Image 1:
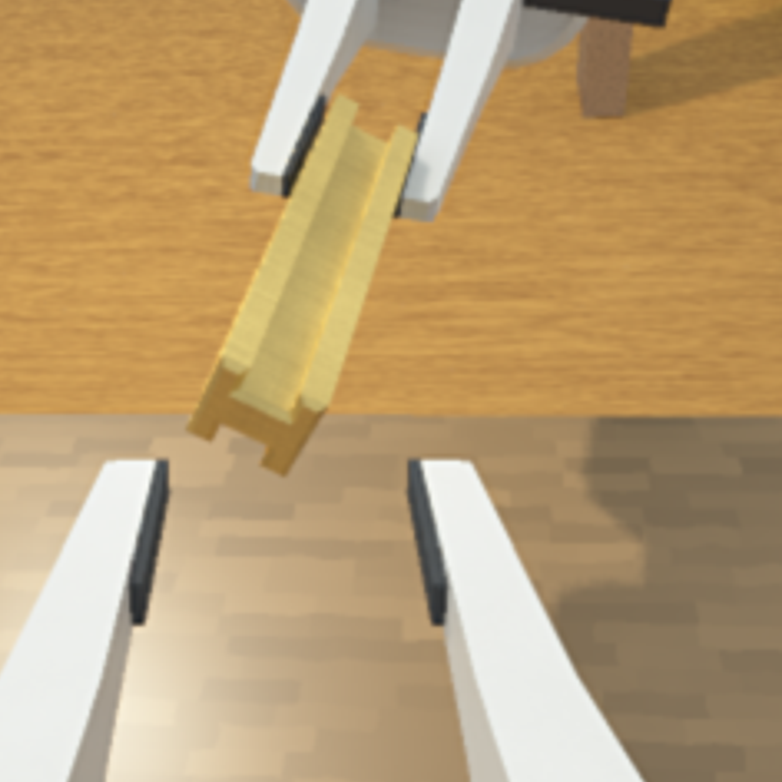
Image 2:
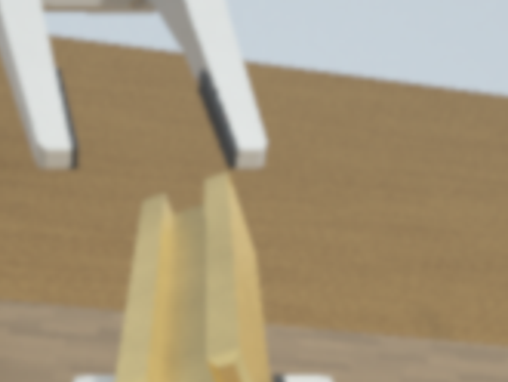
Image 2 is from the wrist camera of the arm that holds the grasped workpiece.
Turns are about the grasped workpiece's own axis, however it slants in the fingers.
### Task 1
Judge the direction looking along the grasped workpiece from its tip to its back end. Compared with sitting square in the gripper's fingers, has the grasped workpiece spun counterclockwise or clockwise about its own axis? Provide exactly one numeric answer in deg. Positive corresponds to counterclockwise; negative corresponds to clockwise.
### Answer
-19
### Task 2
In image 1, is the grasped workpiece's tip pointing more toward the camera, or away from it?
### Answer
Toward
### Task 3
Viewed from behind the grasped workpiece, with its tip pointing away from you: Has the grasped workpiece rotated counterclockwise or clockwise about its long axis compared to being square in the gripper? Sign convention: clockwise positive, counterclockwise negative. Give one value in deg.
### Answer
-19
